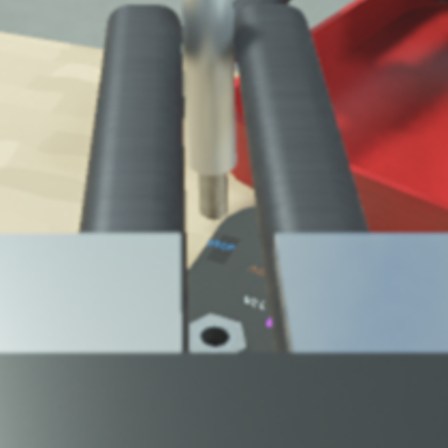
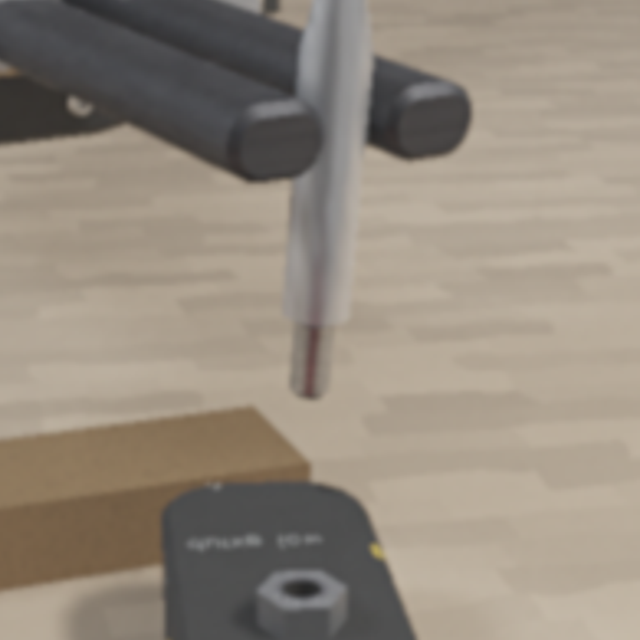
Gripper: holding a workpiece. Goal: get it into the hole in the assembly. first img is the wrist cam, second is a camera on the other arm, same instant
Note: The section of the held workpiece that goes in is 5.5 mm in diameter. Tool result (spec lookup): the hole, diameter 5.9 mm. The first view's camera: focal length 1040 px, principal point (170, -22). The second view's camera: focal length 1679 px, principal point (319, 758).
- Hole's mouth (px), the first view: (214, 336)
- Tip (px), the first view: (213, 214)
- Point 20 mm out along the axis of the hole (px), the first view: (216, 253)
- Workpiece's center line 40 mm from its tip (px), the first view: (207, 13)
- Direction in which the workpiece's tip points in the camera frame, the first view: [0.04, 0.94, 0.35]
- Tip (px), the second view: (308, 394)
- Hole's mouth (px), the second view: (301, 589)
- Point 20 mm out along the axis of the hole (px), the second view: (304, 458)
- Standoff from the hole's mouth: 28.9 mm
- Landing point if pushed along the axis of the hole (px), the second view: (305, 587)
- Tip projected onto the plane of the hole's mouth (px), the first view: (211, 337)
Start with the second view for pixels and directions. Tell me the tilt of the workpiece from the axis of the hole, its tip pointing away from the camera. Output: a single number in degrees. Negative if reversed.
1
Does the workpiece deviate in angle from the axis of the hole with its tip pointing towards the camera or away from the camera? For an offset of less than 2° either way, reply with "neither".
neither
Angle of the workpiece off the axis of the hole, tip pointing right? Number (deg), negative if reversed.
-3
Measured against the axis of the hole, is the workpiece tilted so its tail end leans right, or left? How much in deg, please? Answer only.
Right, 3°
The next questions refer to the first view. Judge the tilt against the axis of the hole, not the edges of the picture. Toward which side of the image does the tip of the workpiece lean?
Right
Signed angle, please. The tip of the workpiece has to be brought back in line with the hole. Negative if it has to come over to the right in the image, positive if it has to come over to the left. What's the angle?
2°
